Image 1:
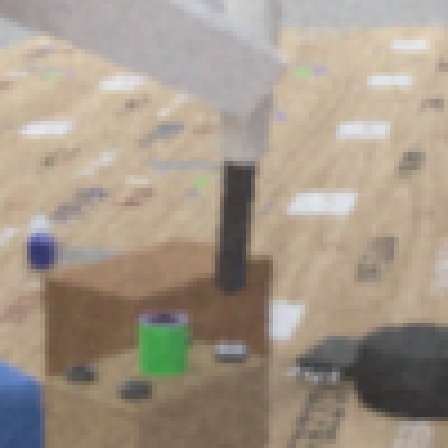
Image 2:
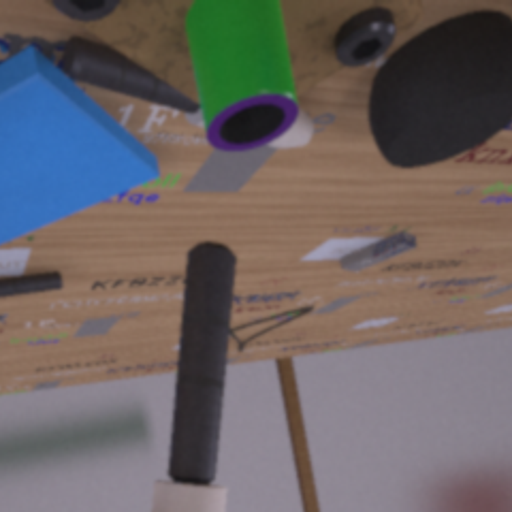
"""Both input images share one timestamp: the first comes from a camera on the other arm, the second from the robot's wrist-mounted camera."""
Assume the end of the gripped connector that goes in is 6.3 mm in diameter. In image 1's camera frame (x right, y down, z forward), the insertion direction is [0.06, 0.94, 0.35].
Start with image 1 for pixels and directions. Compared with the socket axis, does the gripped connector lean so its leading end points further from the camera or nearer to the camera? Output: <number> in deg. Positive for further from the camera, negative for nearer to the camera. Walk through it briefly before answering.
If it were straight, the gripped connector would be seen about 74° from end-on
It's seen about 58° from end-on
Its rear end leans 74 - 58 = 16° nearer to the camera, so its leading end points further from the camera
Final answer: 16

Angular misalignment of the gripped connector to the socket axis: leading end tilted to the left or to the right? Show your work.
Leading end at (229, 287)
50 mm back along its center line: (250, 49)
If it were straight, that would be at (232, 28)
The difference has a component of 16.3 px to the right
At about 5.6 px/mm, that's 16.3 / 5.6 = 2.9 mm
Its rear end leans asin(2.9 / 50) = 3° that way, so its leading end points to the left
Final answer: left

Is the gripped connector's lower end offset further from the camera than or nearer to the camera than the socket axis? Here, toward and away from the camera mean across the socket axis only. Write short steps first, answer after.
Image 1: leading end at (229, 287), socket at (163, 319)
Image 2: leading end at (212, 248), socket at (251, 124)
Let g be the gap along the axis, d the offset away from image 1's camera, and s the offset to the right in image 1
s ≈ 13.1 mm
In image 1 it looks 6.1 mm out along the axis: 0.96 g + 0.29 d - 0.01 s = 6.1
In image 2 it looks -7.5 mm across the axis (right is positive): 0.91 d - 0.41 s = -7.5
Solving: g = 7.2 mm, d = -2.3 mm
Final answer: nearer

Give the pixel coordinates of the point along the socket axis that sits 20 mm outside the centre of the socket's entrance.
(162, 222)

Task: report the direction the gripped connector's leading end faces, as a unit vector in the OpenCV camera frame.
[0.04, 0.79, 0.61]

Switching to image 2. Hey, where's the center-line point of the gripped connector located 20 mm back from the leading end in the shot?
(198, 407)

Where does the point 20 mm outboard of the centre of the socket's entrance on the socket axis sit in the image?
(287, 319)

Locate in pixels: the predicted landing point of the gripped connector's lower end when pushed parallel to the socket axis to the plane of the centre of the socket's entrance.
(201, 189)

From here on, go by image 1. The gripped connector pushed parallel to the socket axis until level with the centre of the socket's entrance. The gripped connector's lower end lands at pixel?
(229, 322)

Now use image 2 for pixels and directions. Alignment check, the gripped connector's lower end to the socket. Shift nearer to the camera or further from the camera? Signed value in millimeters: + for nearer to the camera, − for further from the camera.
11.3

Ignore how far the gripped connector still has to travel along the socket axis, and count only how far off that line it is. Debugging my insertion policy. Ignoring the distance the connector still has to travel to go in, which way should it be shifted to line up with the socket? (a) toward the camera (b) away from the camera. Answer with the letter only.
a
